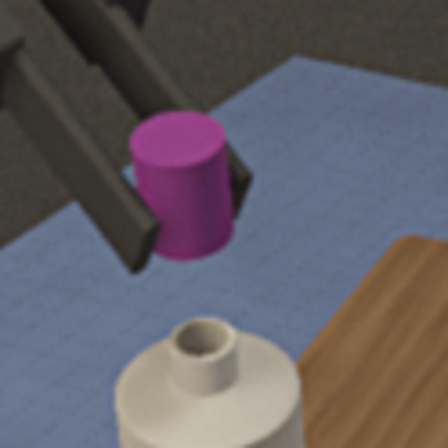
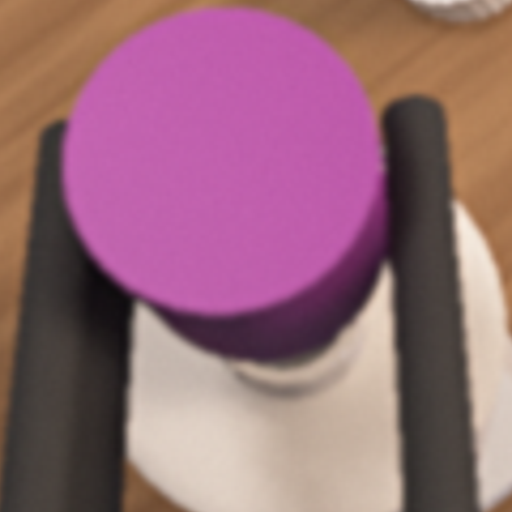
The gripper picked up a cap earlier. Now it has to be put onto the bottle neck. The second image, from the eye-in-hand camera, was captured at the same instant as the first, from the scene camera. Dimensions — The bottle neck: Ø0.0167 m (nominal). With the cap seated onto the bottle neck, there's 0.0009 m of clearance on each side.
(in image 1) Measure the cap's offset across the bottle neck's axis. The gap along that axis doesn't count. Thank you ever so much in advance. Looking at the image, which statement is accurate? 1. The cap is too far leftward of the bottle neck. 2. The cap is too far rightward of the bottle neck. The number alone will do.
1
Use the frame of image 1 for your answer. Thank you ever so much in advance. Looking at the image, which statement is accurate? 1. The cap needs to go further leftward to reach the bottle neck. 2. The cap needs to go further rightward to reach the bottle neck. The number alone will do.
2
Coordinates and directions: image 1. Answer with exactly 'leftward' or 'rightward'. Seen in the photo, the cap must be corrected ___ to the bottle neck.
rightward
